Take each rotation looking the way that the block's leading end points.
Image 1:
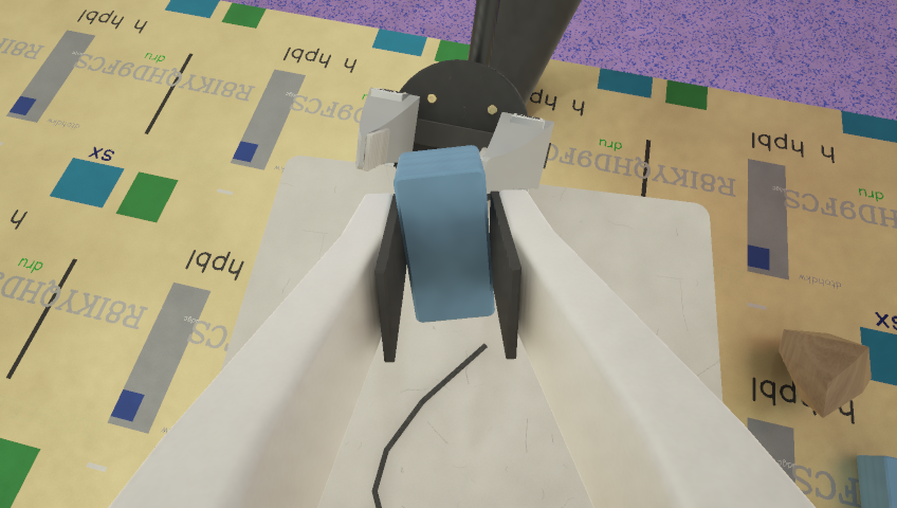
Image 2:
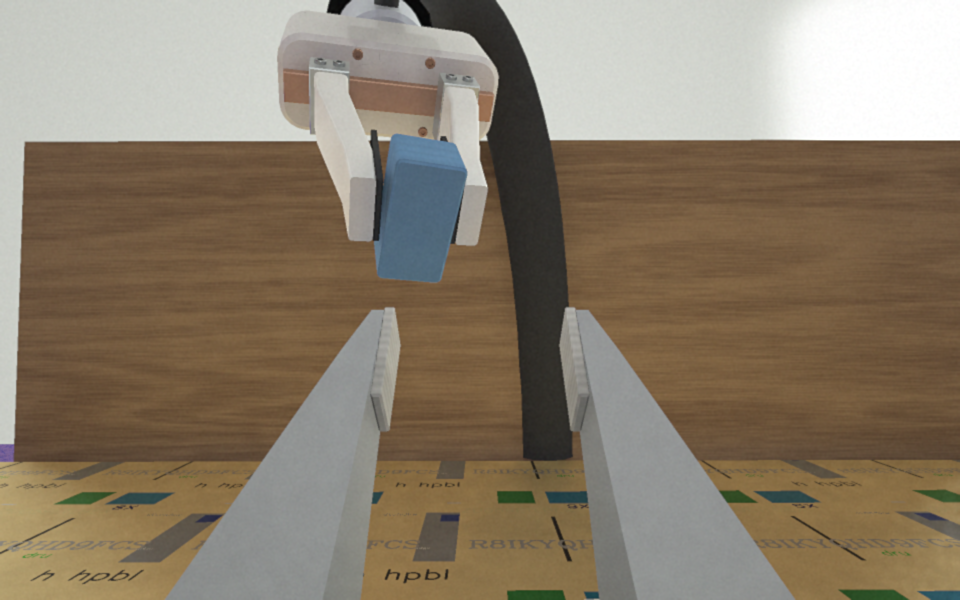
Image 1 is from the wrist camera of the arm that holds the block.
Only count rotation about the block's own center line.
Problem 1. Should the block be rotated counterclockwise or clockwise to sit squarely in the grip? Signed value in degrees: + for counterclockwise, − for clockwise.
-4.7
